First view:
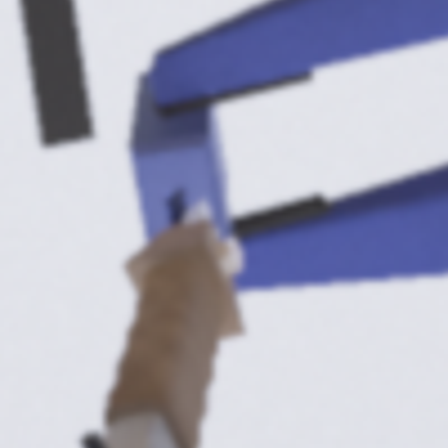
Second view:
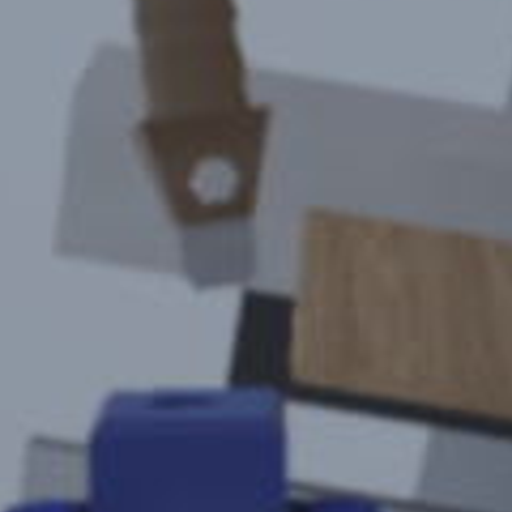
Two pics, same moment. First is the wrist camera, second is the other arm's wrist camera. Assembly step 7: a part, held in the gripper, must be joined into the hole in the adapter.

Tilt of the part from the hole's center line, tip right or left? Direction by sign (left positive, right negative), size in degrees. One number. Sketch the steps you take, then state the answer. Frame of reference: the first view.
Tip at (204, 218)
30 mm back along its center line: (164, 376)
If it were straight, that would be at (206, 337)
The difference has a component of 41.9 px left
At about 9.38 px/mm, that's 41.9 / 9.38 = 4.5 mm
Its tail end leans asin(4.5 / 30) = 9° that way, so its tip points right
Answer: -9
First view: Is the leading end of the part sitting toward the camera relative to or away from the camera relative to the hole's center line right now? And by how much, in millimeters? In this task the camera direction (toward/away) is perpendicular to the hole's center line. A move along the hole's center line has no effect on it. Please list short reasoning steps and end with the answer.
The first view: tip at (204, 218), hole at (178, 213)
The second view: tip at (221, 287), hole at (183, 401)
Let g be the gap along the axis, d the offset away from the first view's camera, and s the offset to the right in the first view
s ≈ 3.6 mm
In the first view it looks 0.6 mm out along the axis: 0.4 g + 0.91 d - 0.02 s = 0.6
In the second view it looks 10.6 mm out along the axis: 0.95 g + 0.07 d - 0.29 s = 10.6
Solving: g = 12.6 mm, d = -4.8 mm
Answer: Toward, 4.8 mm
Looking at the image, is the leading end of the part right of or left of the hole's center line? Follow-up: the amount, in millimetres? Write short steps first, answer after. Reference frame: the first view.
Tip at (204, 218), hole at (178, 213)
Gap along the axis ≈ 12.5 mm
Pushed straight in, it lands at (203, 180)
Its miss has a component of 25.5 px right
Scale that way ≈ 7.15 px/mm
Offset = 25.5 / 7.15 = 3.6 mm
Answer: Right, 3.6 mm
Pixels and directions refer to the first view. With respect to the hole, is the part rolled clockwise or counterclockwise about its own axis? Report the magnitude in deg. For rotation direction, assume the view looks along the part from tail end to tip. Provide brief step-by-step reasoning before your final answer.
Across its tip, its midline runs from (197, 220) to (211, 216)
Matched to the hole, that would run from (197, 219) to (211, 218)
So it's rolled about 12° counterclockwise
Answer: Counterclockwise, 12°
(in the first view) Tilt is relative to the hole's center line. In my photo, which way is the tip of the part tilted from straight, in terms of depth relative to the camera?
Toward the camera
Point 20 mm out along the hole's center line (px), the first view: (176, 280)
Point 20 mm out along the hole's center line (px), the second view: (181, 205)
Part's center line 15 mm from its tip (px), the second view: (200, 136)
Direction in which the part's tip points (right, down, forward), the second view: [0.15, 0.97, -0.19]
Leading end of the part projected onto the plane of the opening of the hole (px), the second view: (223, 415)
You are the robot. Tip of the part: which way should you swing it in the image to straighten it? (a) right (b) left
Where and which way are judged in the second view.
b
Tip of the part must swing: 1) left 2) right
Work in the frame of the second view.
1
